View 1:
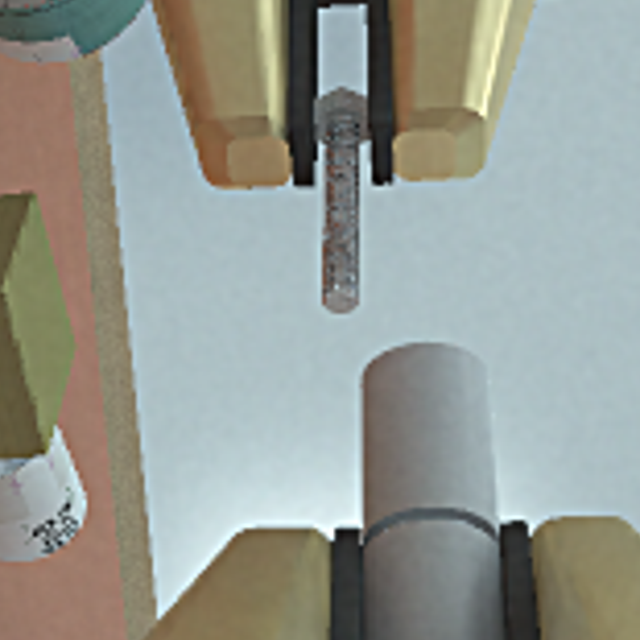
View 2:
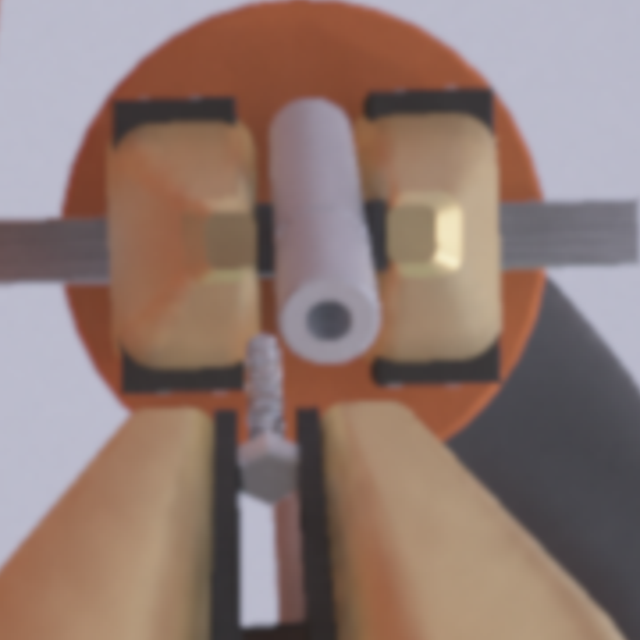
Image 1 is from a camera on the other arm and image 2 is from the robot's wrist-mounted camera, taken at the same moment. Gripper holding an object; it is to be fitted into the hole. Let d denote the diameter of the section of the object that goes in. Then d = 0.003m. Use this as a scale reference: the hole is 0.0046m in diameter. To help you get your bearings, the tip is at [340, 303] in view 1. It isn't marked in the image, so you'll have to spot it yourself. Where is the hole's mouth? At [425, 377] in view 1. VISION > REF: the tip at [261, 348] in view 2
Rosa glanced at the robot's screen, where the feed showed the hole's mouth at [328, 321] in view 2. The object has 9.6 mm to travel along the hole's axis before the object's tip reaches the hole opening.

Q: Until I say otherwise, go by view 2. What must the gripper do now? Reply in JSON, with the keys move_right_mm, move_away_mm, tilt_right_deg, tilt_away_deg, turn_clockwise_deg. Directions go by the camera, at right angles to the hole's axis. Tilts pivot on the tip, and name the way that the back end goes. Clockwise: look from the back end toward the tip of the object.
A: {"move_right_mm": 6.3, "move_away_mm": 2.9, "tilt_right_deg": -1, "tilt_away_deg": 2, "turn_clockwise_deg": 0}
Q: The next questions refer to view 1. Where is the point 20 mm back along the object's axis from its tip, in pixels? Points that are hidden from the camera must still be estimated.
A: [342, 123]
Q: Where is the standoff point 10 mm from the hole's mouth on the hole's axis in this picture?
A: [421, 274]
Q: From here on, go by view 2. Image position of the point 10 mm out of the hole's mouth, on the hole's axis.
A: [334, 374]
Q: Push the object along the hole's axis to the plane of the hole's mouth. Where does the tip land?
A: [260, 298]
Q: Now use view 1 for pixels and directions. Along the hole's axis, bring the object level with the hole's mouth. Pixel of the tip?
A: [340, 401]
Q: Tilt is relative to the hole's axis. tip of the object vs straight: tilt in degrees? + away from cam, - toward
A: -2.0°
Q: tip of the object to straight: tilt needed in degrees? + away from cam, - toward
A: +2.0°
